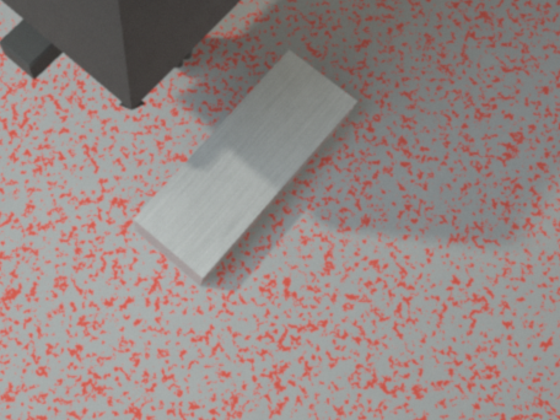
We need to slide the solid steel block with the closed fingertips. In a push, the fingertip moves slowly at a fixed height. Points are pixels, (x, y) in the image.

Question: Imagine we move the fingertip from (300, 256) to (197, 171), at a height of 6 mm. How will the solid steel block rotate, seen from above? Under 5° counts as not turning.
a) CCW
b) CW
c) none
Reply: b
